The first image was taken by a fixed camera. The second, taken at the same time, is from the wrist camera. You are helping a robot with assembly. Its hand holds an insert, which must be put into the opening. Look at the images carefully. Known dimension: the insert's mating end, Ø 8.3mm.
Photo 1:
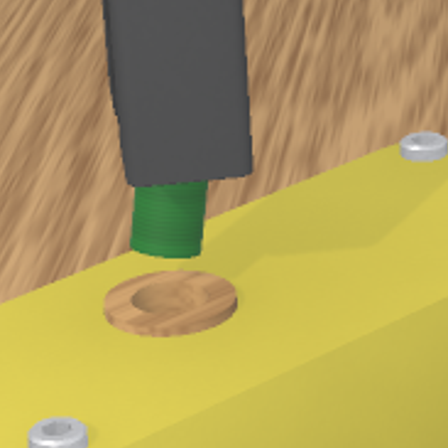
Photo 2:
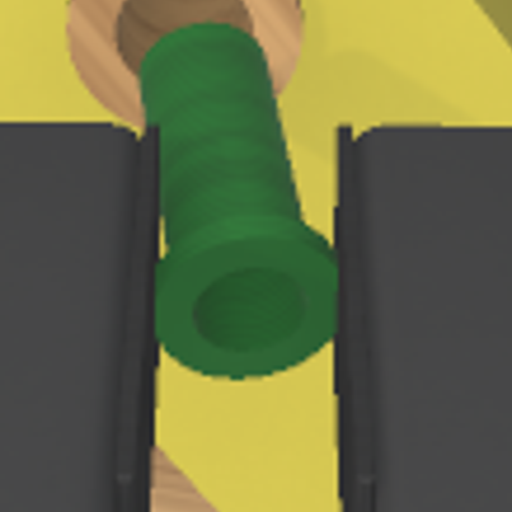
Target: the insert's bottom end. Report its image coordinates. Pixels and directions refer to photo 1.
[165, 249]
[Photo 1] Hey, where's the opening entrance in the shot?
[169, 297]
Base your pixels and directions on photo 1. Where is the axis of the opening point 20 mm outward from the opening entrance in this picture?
[157, 135]
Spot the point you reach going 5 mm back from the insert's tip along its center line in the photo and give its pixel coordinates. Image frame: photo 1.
[169, 207]
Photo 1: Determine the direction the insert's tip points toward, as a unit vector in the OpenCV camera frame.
[-0.08, 0.96, 0.27]
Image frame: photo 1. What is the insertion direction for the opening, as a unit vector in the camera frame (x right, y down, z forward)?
[0.09, 0.91, 0.41]
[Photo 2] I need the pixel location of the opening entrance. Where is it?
[184, 34]
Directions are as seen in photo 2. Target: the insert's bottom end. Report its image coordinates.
[203, 74]
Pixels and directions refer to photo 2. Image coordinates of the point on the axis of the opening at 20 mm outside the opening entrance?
[175, 191]
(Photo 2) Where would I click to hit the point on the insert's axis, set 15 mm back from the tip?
[234, 231]
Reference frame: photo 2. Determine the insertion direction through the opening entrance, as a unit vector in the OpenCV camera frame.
[0.00, -0.51, 0.86]
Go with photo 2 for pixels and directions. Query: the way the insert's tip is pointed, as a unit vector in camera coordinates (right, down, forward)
[-0.14, -0.65, 0.75]
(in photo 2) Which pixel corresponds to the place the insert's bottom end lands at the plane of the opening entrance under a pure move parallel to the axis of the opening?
[204, 34]
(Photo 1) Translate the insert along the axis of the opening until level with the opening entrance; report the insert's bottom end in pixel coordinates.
[168, 292]
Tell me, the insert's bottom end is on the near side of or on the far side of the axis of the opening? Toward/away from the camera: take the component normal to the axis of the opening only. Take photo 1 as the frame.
Far side
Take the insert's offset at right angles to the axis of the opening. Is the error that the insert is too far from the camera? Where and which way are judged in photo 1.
Yes
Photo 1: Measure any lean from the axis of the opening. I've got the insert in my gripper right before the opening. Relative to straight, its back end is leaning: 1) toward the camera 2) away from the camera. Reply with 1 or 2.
2
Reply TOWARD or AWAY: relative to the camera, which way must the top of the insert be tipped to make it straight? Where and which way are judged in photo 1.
TOWARD
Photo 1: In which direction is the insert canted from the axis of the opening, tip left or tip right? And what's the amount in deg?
Left, 10°
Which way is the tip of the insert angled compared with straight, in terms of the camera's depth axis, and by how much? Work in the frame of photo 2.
Toward the camera, 10°
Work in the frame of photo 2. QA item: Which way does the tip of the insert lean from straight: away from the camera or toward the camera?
The tip leans 10° toward the camera.
